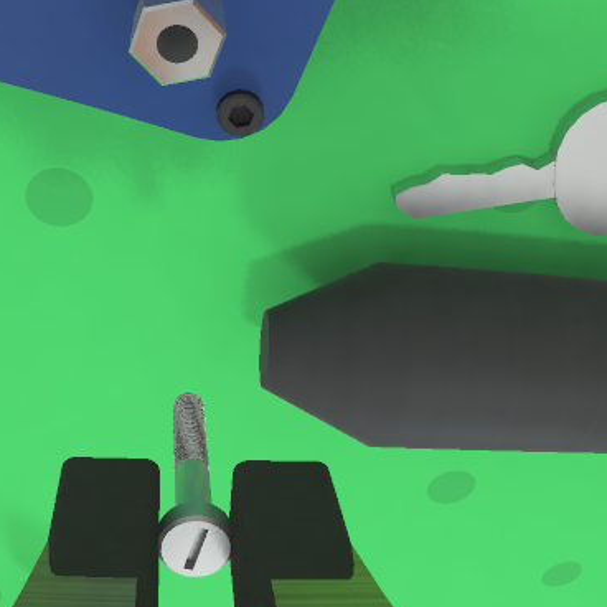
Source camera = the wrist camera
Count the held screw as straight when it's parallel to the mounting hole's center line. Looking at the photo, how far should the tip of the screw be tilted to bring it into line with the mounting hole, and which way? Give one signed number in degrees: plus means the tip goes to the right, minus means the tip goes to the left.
1.6°
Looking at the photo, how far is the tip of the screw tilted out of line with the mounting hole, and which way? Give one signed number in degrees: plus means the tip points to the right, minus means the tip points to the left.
-1.6°
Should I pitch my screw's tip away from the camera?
No.
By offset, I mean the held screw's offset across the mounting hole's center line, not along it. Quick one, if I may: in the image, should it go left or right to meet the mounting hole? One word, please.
left
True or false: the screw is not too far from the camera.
False
